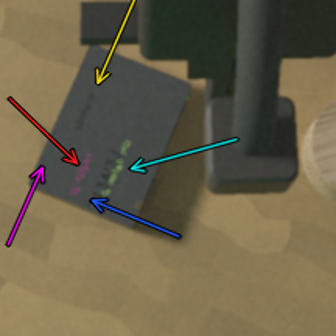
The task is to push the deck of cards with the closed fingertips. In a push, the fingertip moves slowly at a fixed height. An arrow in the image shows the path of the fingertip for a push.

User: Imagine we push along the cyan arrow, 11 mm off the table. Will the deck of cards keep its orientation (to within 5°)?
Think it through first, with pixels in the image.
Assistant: The push goes from (236, 139) to (131, 168).
In the image, it goes mostly left.
The center of mass is at (111, 136).
The push's line passes below the center of mass.
Pushing left, below the center of mass, turns it clockwise.
Answer: No.
